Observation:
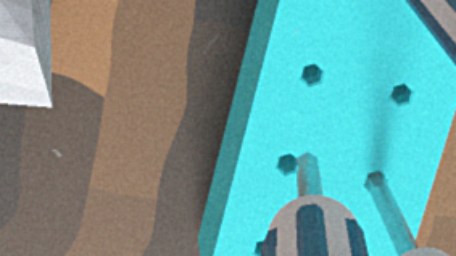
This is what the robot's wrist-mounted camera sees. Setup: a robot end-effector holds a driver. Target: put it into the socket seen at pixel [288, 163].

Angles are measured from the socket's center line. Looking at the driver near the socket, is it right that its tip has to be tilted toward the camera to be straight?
Yes
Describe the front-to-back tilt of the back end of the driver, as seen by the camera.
Leaning toward the camera
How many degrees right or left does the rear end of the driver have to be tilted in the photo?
3° right.
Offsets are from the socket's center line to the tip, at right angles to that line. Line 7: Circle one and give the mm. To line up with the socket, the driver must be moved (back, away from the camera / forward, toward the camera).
Back, away from the camera, 10.9 mm
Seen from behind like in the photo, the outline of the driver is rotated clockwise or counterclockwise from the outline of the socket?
counterclockwise
